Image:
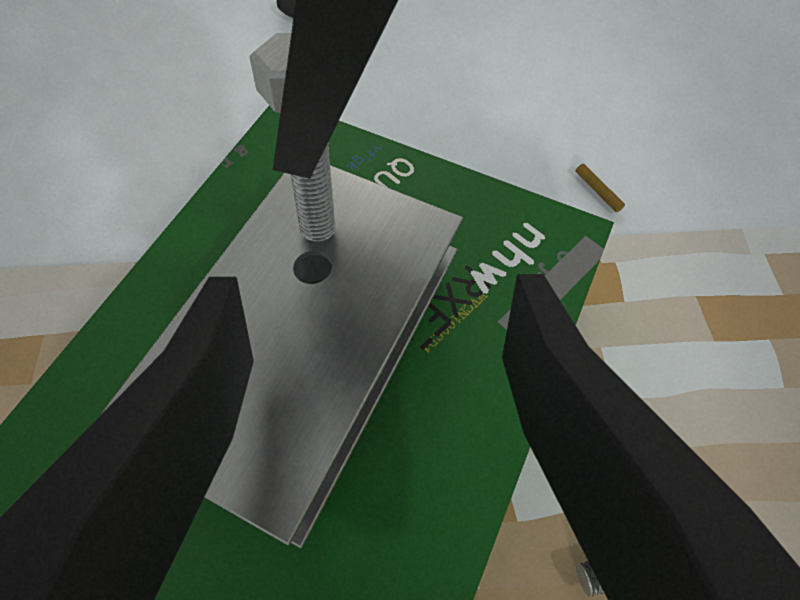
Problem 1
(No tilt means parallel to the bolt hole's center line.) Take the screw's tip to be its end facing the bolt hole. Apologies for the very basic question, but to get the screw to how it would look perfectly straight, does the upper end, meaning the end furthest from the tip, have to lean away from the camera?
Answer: No
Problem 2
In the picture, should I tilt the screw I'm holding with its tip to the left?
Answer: No
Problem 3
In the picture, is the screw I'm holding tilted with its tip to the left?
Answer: Yes
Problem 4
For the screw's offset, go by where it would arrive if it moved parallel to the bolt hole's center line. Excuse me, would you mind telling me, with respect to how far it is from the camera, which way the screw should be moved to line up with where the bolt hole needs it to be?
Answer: Nearer the camera
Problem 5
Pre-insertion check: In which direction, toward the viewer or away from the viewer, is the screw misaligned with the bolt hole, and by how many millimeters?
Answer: Away from the viewer, 10 mm
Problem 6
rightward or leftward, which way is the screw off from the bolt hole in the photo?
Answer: rightward
